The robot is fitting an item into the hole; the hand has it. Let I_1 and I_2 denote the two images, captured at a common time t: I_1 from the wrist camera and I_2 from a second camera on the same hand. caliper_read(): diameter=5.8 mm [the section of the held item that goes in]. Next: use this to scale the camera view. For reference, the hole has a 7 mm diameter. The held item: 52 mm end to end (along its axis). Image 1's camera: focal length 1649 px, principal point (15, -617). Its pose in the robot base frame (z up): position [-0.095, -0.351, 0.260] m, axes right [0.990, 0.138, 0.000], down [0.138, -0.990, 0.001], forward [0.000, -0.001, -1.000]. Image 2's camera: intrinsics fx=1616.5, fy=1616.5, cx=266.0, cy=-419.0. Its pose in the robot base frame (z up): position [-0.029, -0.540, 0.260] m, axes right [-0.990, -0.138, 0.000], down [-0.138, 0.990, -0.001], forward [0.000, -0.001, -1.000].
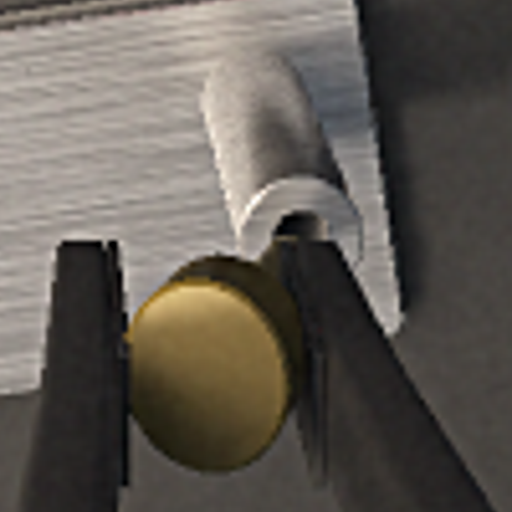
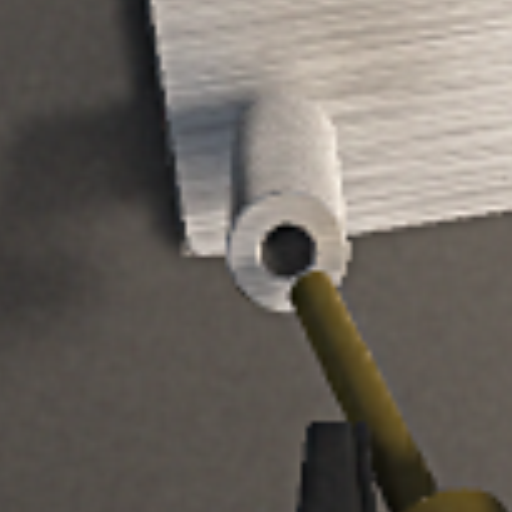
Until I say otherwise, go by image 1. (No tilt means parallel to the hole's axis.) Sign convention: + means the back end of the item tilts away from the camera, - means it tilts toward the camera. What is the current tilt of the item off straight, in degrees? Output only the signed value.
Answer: -21.4

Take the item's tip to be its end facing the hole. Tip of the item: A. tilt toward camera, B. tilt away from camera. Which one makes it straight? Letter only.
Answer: A

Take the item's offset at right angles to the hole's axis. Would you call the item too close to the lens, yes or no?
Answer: Yes

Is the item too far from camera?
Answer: No

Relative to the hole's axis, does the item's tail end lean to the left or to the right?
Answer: left

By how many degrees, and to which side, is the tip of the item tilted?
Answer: 11.9° to the right

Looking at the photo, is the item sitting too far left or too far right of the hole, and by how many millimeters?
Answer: Too far left, 2.3 mm

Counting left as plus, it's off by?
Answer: 2.3 mm
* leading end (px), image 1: (289, 260)
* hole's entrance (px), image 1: (302, 240)
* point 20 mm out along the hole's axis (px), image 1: (331, 330)
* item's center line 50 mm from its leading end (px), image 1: (208, 370)
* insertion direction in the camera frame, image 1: [0.00, 0.00, 1.00]
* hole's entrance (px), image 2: (287, 252)
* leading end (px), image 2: (311, 290)
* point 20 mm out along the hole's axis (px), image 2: (289, 322)
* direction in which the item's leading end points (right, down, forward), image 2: [-0.31, -0.28, 0.91]
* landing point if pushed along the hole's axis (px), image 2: (309, 264)
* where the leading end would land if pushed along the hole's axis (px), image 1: (279, 228)

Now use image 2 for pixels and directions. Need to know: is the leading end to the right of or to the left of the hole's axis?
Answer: right

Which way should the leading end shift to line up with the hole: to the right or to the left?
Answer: left
